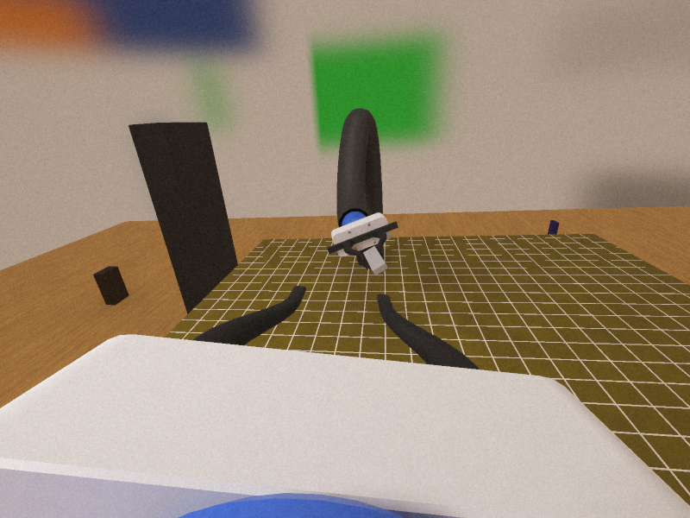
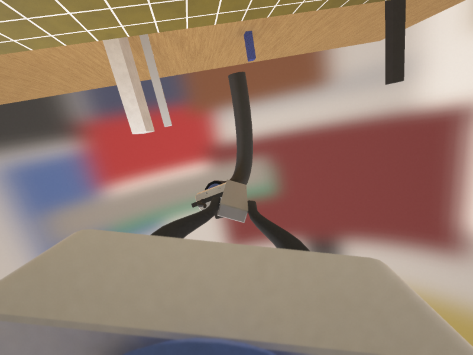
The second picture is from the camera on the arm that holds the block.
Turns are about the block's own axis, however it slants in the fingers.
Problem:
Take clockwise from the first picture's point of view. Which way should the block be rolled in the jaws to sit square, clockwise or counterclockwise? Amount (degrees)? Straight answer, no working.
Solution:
10° clockwise
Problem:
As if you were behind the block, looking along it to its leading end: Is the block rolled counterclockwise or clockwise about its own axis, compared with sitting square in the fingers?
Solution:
Clockwise
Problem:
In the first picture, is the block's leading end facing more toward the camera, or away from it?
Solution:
Toward
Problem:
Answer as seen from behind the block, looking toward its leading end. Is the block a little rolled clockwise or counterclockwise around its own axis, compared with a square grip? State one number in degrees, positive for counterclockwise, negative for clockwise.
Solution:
-10
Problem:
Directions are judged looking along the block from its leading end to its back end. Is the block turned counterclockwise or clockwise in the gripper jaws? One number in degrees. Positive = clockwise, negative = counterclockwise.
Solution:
-10
